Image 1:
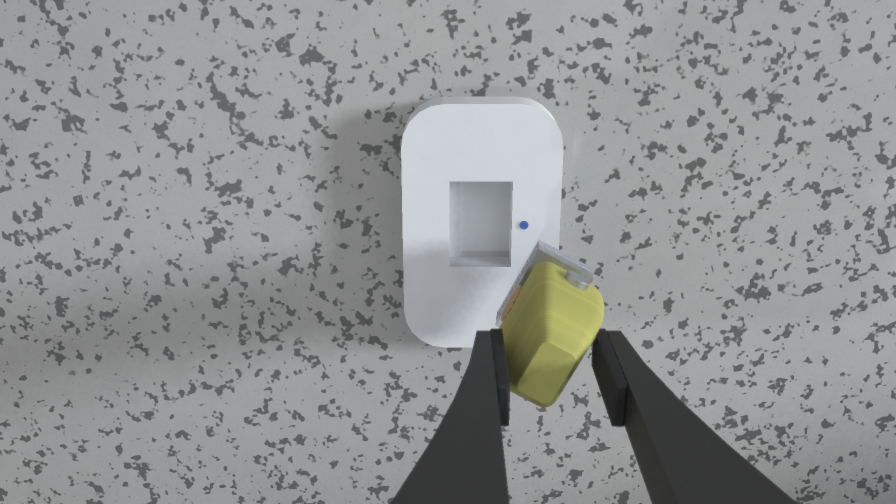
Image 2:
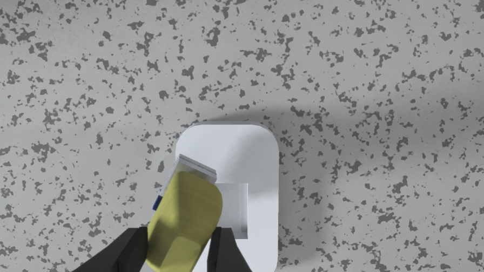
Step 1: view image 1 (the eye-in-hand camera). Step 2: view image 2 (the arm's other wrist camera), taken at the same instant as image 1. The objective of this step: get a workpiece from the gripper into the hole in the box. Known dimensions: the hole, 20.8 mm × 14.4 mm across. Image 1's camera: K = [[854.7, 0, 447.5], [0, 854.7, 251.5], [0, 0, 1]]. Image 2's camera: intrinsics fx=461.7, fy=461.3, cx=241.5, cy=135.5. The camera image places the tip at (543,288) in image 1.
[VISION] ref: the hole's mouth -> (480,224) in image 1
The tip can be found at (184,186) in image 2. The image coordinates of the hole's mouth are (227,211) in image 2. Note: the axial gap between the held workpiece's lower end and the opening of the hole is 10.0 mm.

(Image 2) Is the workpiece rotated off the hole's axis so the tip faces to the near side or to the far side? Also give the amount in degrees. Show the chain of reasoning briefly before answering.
Tip at (184,186)
30 mm back along its center line: (182,223)
If it were straight, that would be at (171,214)
The difference has a component of 6.2 px to the far side
At about 3.55 px/mm, that's 6.2 / 3.55 = 1.7 mm
Its tail end leans asin(1.7 / 30) = 3° that way, so its tip points to the near side
Answer: Near side, 3°
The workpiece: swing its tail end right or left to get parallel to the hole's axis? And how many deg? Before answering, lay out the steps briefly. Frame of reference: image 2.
Tip at (184,186)
30 mm back along its center line: (182,223)
If it were straight, that would be at (171,214)
The difference has a component of 13.0 px right
At about 3.72 px/mm, that's 13.0 / 3.72 = 3.5 mm
Its tail end leans asin(3.5 / 30) = 7° that way, so its tip points left
Answer: Left, 7°
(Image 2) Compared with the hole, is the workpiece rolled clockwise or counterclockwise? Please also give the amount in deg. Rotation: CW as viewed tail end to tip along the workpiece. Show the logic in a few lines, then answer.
Across its tip, its midline runs from (167,178) to (201,193)
Matched to the hole, that would run from (166,186) to (203,185)
So it's rolled about 27° clockwise
Answer: Clockwise, 27°
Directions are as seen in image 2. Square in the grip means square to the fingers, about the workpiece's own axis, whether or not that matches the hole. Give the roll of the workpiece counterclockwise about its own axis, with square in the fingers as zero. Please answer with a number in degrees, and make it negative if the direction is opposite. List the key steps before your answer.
Across its tip, its midline runs from (167,178) to (201,193)
Square in the fingers, that would run from (166,186) to (203,185)
So it's rolled about 28° clockwise
Answer: -28
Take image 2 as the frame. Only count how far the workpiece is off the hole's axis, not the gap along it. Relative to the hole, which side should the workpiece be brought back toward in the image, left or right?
Right
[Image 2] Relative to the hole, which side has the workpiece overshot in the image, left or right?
Left
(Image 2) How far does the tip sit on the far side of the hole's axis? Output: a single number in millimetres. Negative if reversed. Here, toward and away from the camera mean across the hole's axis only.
-8.0
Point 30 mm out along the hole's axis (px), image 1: (486,270)
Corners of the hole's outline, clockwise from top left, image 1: (449,181), (513,181), (510,266), (449,266)
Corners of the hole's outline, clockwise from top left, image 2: (207,183), (247,183), (247,239), (208,239)
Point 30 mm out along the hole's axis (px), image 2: (224,243)
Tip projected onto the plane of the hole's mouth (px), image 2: (188,179)
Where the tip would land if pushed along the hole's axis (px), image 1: (538,272)
